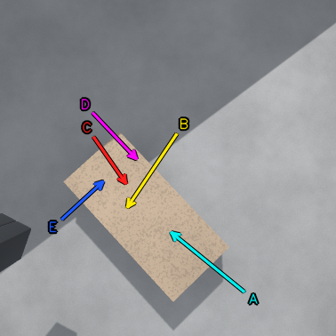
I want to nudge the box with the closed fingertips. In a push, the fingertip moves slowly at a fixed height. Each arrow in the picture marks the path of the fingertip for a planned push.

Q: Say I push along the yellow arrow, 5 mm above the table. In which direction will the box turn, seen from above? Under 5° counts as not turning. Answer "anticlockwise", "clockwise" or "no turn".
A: anticlockwise
